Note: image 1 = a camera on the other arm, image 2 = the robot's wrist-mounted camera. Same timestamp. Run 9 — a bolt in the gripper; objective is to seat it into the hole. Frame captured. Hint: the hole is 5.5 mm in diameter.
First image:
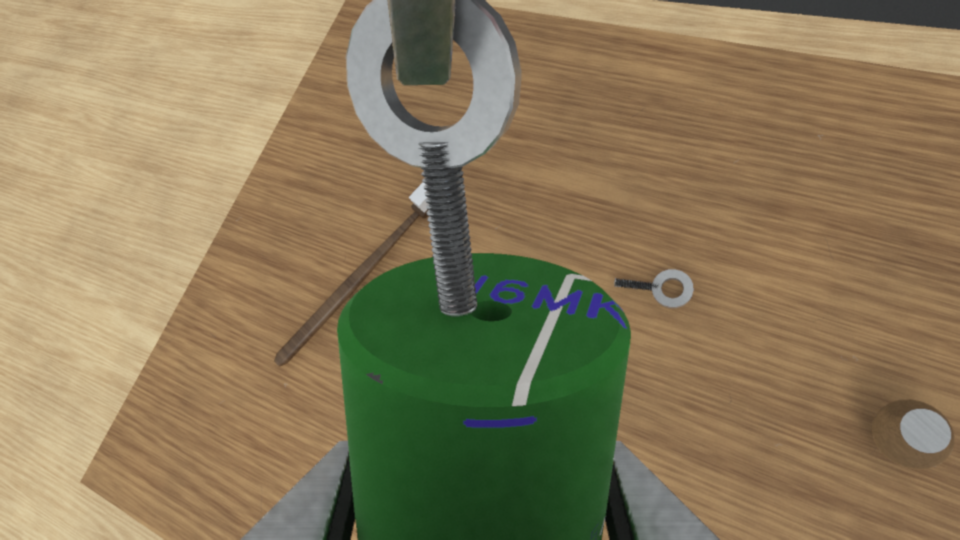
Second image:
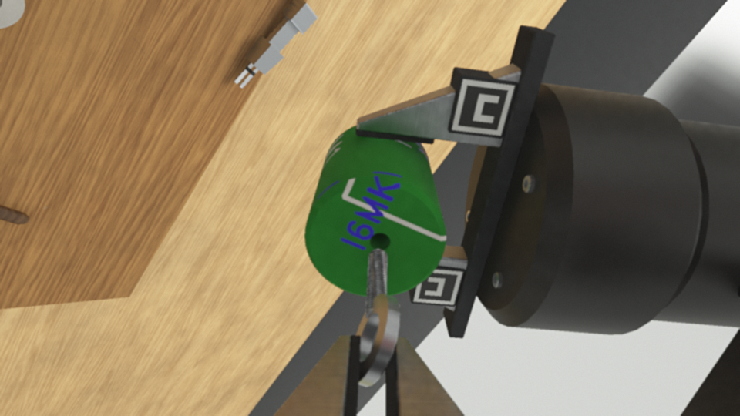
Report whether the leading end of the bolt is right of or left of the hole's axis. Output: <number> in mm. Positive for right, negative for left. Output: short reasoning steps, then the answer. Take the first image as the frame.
Leading end at x=458, y=307, hole at x=490, y=310
Gap along the axis ≈ 0.4 mm
Pushed straight in, it lands at x=458, y=310
Its miss has a component of 32.0 px left
Scale that way ≈ 7.72 px/mm
Offset = 32.0 / 7.72 = 4.1 mm
So: -4.1
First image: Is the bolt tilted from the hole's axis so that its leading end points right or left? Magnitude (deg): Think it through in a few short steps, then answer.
Leading end at x=458, y=307
20 mm back along its center line: x=440, y=155
If it were straight, that would be at x=459, y=155
The difference has a component of 18.8 px left
At about 8.68 px/mm, that's 18.8 / 8.68 = 2.2 mm
Its back end leans asin(2.2 / 20) = 6° that way, so its leading end points right
So: right, 6°
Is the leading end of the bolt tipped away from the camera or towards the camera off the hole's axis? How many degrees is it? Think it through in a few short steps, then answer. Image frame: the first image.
Leading end at x=458, y=307
20 mm back along its center line: x=440, y=155
If it were straight, that would be at x=459, y=155
The difference has a component of 0.3 px away from the camera
At about 2.23 px/mm, that's 0.3 / 2.23 = 0.1 mm
Its back end leans asin(0.1 / 20) = 0° that way
So: 0°
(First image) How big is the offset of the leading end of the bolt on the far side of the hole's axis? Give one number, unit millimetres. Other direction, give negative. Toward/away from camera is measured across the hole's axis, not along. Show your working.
The first image: leading end at x=458, y=307, hole at x=490, y=310
The second image: leading end at x=378, y=255, hole at x=380, y=241
Let g be the gap along the axis, d the offset away from the first image's camera, and s the offset to the right in the first image
s ≈ -4.1 mm
In the first image it looks 0.3 mm out along the axis: 0.87 g + 0.49 d + 0.01 s = 0.3
In the second image it looks -0.5 mm across the axis (right is positive): -0.99 d + 0.13 s = -0.5
Solving: g = 0.4 mm, d = 0.0 mm
So: 0.0
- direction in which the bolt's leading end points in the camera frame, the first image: [0.09, 0.90, 0.42]
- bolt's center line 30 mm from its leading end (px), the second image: x=374, y=344
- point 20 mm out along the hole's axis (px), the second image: x=379, y=288
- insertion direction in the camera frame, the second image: [0.02, -0.46, 0.89]
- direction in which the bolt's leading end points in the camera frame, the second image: [0.04, -0.55, 0.83]
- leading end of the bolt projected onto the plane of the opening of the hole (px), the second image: x=378, y=254
